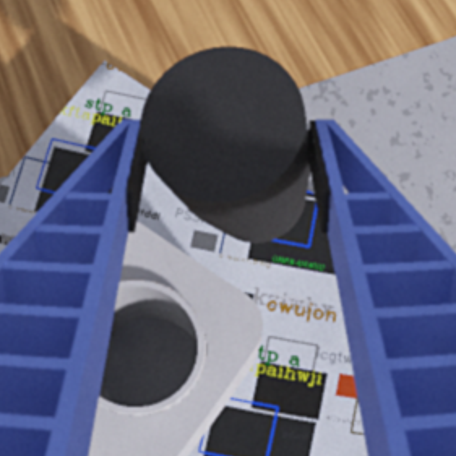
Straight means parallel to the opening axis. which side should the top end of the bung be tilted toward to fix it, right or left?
right
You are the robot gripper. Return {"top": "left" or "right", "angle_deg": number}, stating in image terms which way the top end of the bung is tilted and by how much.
{"top": "left", "angle_deg": 9.7}
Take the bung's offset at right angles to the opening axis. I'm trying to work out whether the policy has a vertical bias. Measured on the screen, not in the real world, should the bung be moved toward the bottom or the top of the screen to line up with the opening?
Bottom
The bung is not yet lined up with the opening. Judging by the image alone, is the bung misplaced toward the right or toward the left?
Toward the right
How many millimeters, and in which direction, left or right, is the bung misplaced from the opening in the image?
27 mm, right
